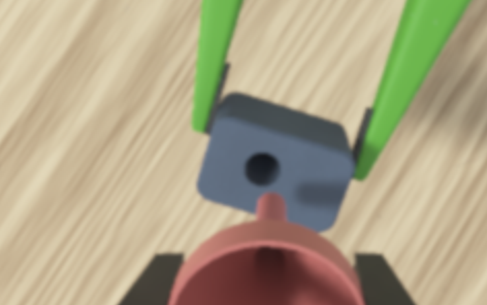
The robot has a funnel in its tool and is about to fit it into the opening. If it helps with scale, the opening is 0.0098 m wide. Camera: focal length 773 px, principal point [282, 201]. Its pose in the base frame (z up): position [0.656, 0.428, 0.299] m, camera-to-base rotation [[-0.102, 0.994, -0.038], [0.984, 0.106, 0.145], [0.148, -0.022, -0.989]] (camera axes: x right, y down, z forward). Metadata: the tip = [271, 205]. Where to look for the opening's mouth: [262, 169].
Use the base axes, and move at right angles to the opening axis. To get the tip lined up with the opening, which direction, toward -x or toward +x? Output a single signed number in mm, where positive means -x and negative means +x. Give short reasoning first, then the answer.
Move to the right ≈ -2.9 mm, along [-0.05, 0.99, 0.13]
Move away from the viewer ≈ -5.6 mm, along [0.91, 0.09, -0.41]
x: -2.9 × -0.05 + -5.6 × 0.91 = -5.0 mm
Final answer: 5.0
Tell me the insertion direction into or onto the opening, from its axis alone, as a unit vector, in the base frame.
[-0.41, 0.10, -0.91]
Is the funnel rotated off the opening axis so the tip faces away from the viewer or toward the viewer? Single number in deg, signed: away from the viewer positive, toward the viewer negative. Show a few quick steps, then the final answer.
If it were straight, the funnel would be seen about 23° from end-on
It's seen about 20° from end-on
Its tail end leans 23 - 20 = 3° toward the viewer, so its tip points away from the viewer
Final answer: 3
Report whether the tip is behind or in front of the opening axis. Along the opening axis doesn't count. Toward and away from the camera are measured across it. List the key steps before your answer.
Tip at [271, 205], opening at [262, 169]
Gap along the axis ≈ 10.8 mm
Pushed straight in, it lands at [272, 189]
Its miss has a component of 19.6 px away from the viewer
Scale that way ≈ 3.48 px/mm
Offset = 19.6 / 3.48 = 5.6 mm
Final answer: behind
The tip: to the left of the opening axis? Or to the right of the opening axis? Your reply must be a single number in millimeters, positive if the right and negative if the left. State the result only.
2.9
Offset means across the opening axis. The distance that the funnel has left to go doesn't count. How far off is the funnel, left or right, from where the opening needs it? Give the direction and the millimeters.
2.9 mm right
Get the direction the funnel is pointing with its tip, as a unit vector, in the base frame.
[-0.37, 0.10, -0.92]
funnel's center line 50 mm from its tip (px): [268, 292]
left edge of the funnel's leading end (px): [257, 204]
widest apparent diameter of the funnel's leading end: 27 px
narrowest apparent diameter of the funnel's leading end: 25 px
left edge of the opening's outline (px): [244, 168]
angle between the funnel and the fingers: 0°
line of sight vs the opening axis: 20°
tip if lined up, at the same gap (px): [261, 184]
